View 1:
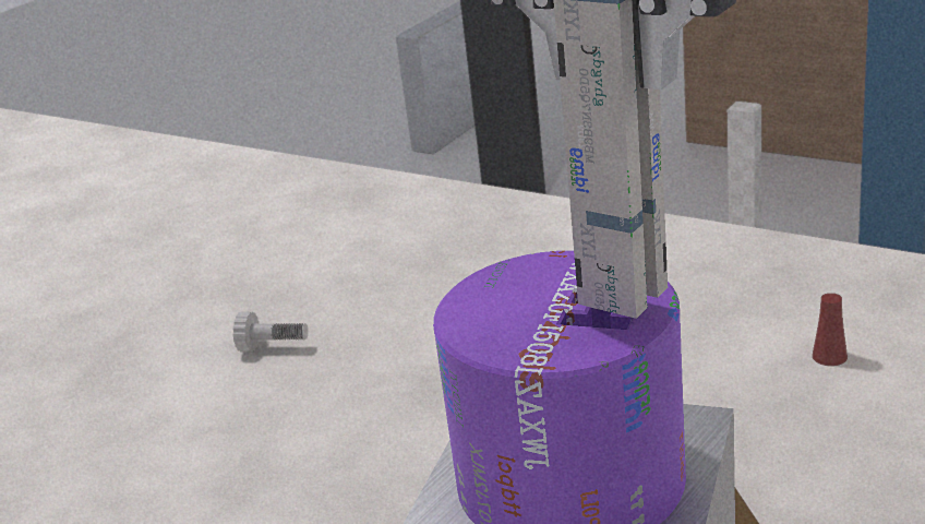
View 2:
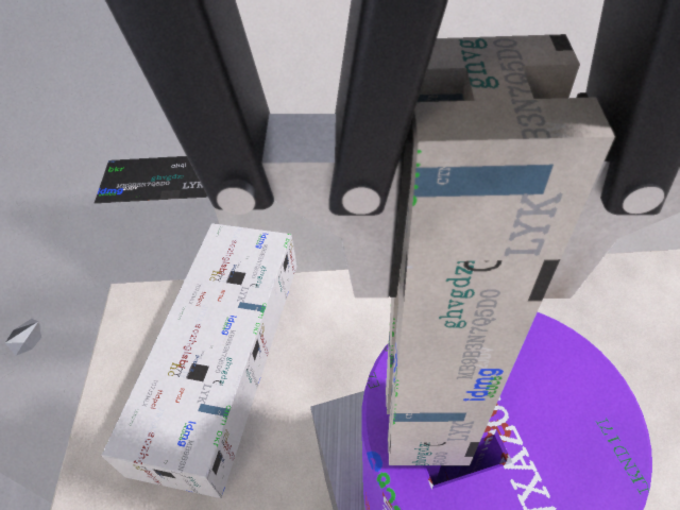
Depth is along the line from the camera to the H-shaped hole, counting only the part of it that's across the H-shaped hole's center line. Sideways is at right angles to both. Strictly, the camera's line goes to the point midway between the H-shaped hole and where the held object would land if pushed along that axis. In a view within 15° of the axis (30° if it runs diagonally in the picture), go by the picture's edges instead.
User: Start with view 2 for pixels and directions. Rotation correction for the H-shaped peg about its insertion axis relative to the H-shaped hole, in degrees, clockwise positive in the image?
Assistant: -16.8
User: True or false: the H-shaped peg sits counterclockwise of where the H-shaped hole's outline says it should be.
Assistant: False.
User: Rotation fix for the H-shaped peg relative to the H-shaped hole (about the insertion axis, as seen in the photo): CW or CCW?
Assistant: CCW
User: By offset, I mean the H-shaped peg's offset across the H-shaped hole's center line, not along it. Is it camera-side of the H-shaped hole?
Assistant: Yes.
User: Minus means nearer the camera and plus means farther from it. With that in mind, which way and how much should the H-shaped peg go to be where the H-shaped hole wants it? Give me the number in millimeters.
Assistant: +3.2 mm
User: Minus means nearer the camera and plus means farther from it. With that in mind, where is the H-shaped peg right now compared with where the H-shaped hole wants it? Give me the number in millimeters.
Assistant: -3.2 mm
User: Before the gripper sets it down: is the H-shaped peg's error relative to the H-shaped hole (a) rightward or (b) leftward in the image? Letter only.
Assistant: b
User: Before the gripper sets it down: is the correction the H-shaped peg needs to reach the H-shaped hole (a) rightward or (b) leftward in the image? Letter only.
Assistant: a
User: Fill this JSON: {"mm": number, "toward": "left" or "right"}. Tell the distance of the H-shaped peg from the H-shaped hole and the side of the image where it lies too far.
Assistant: {"mm": 8.0, "toward": "left"}
